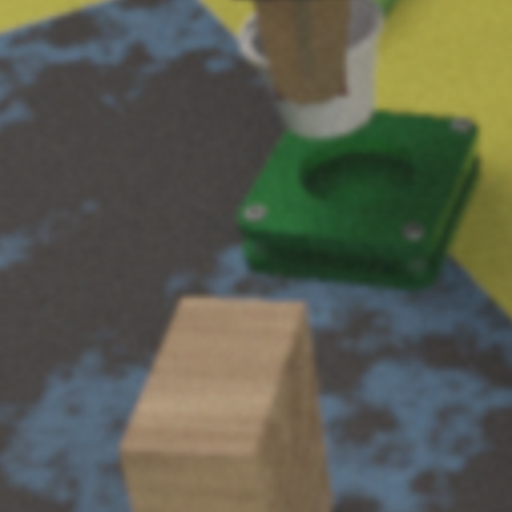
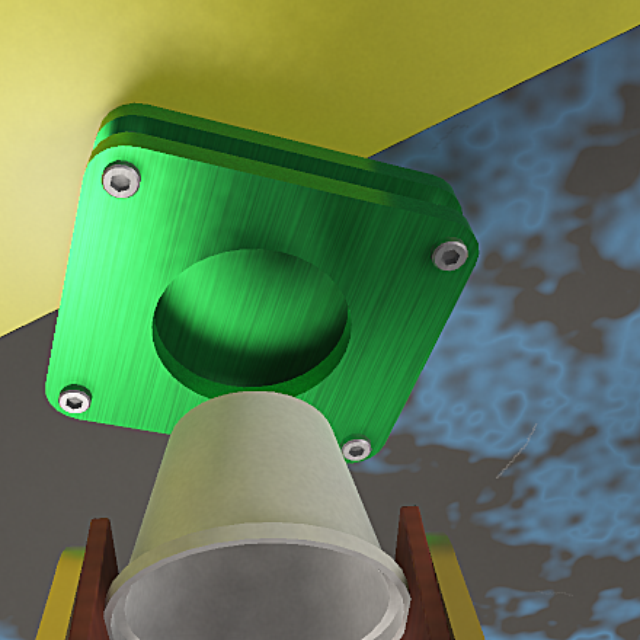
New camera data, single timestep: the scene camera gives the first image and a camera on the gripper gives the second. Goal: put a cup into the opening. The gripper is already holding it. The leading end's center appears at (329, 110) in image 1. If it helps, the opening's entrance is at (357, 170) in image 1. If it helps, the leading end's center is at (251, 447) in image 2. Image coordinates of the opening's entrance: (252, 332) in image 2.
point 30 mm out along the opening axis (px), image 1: (348, 81)
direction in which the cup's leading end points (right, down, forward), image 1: [0.14, 0.78, 0.61]
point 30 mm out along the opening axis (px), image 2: (256, 468)
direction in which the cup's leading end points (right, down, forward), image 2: [-0.06, -0.62, 0.78]
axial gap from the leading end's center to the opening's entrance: 20.3 mm
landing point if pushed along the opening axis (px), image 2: (249, 359)
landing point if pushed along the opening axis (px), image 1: (336, 170)
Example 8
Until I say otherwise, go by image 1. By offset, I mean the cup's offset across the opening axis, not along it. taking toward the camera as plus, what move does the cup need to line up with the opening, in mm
+1.1 mm
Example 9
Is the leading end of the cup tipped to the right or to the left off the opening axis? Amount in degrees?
5.0° right
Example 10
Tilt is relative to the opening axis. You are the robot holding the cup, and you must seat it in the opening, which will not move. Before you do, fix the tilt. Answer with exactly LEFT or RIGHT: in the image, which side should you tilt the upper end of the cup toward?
RIGHT
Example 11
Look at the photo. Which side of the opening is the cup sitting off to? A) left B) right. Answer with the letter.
A
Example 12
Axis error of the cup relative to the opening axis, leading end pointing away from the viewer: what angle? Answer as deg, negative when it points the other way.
+0.2
